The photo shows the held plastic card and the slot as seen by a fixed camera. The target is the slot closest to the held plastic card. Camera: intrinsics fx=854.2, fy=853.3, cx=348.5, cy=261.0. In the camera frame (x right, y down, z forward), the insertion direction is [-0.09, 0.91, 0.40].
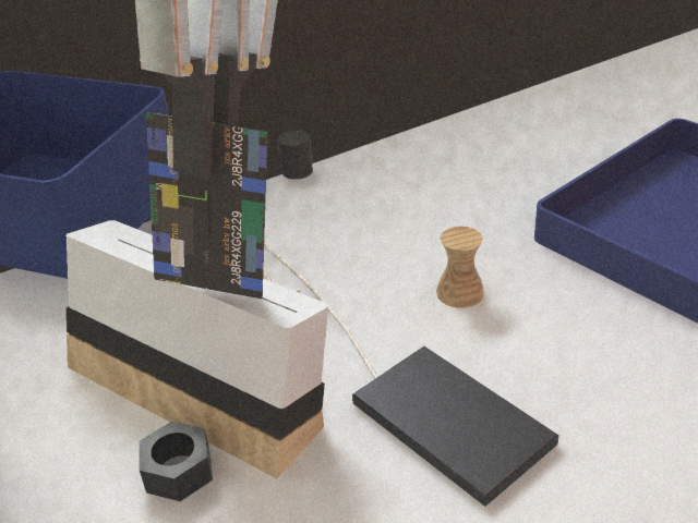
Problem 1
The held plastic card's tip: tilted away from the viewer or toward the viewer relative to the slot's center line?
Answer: Away
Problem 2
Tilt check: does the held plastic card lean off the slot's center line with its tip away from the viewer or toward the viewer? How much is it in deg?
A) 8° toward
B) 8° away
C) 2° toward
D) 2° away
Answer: B
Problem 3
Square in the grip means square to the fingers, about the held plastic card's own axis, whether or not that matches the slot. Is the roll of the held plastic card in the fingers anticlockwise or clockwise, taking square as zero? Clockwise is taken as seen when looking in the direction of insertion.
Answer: Anticlockwise
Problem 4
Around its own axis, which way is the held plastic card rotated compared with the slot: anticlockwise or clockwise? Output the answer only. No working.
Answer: Anticlockwise
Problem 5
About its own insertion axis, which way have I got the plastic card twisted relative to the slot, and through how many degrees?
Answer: Counterclockwise, through 23 degrees.
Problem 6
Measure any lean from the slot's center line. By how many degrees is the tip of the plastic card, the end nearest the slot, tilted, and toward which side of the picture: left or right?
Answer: 2° to the right
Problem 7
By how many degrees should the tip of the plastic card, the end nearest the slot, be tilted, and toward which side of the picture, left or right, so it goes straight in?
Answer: 2° to the left
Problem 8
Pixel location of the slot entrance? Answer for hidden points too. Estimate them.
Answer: [251, 293]
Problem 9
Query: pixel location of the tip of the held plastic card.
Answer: [207, 288]
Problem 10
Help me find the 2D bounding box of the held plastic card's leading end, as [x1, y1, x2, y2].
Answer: [156, 279, 259, 298]
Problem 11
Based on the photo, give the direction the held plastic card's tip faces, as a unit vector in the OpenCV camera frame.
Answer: [-0.08, 0.85, 0.52]
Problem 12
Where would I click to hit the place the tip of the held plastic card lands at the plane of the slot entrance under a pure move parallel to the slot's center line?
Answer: [207, 290]
